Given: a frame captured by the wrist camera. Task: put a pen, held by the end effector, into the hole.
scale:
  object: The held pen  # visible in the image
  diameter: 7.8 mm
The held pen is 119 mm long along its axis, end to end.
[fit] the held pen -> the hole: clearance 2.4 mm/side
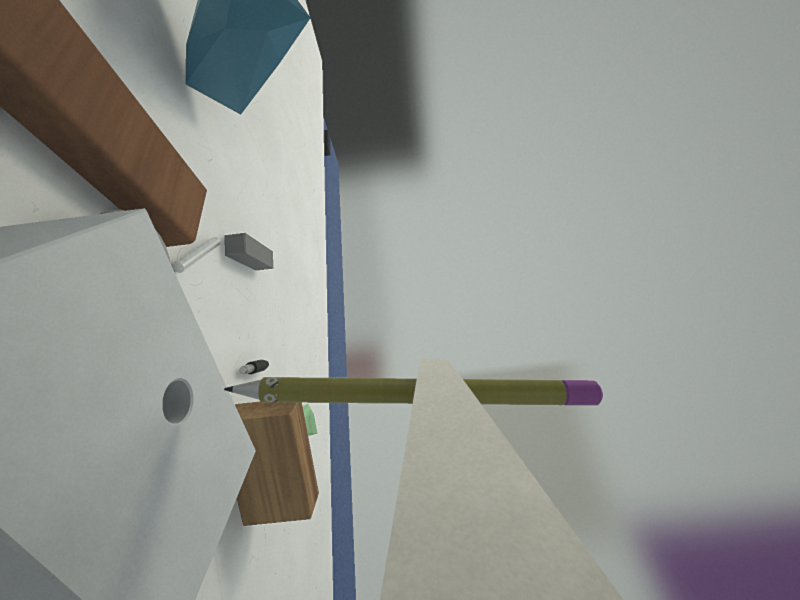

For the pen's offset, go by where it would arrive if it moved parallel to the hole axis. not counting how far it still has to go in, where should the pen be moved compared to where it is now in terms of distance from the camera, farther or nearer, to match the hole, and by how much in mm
nearer, 5 mm

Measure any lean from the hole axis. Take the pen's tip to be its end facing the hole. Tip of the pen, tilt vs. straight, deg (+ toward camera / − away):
3°

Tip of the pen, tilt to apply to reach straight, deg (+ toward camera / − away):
-3°

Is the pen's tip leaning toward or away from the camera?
It's leaning toward the camera.

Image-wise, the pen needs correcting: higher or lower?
Lower

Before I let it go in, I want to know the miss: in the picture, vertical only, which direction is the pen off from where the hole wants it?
Up

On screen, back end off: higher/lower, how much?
Lower, 7°

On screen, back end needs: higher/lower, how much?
Higher, 7°
